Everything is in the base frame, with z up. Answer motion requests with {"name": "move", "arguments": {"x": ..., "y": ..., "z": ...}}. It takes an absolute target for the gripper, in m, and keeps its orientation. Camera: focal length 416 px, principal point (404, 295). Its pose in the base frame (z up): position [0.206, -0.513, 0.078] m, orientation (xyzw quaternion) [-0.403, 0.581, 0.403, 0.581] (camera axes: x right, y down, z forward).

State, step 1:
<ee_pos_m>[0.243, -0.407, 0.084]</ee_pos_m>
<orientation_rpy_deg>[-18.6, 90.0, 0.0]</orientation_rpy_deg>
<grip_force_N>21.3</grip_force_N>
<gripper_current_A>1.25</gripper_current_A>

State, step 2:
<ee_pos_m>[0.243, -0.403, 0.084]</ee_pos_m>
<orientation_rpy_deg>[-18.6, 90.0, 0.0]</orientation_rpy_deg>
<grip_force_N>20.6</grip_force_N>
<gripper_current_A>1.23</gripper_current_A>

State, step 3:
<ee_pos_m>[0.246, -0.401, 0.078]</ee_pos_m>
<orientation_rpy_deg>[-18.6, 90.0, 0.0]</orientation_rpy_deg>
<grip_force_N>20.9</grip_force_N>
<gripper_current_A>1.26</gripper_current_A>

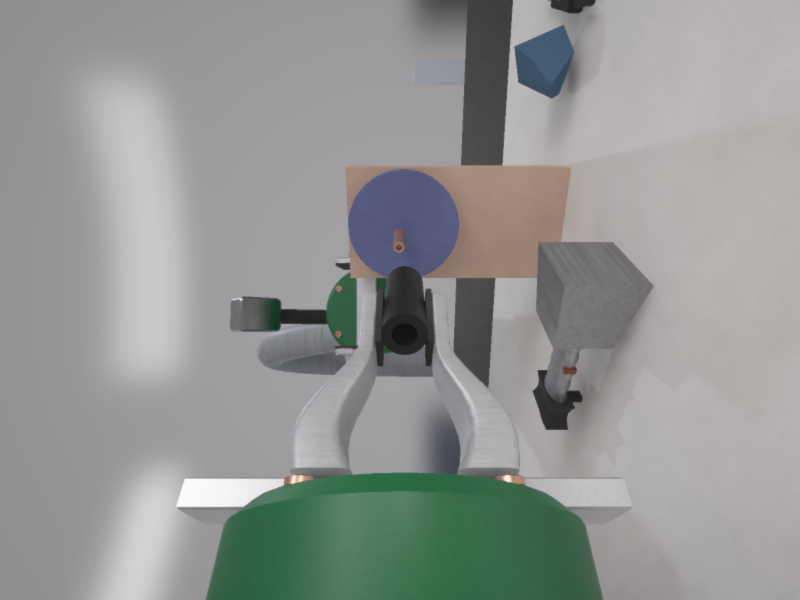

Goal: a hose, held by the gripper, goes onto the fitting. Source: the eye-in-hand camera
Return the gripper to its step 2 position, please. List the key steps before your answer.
Now at [0.246, -0.401, 0.078]
Move by [-0.003, -0.002, 0.006]
x: 0.246 - 0.003 = 0.243
y: -0.401 - 0.002 = -0.403
z: 0.078 + 0.006 = 0.084
So: {"name": "move", "arguments": {"x": 0.243, "y": -0.403, "z": 0.084}}
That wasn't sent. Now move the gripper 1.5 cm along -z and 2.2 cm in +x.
{"name": "move", "arguments": {"x": 0.268, "y": -0.401, "z": 0.063}}
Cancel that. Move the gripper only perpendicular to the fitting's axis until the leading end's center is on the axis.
{"name": "move", "arguments": {"x": 0.244, "y": -0.400, "z": 0.080}}
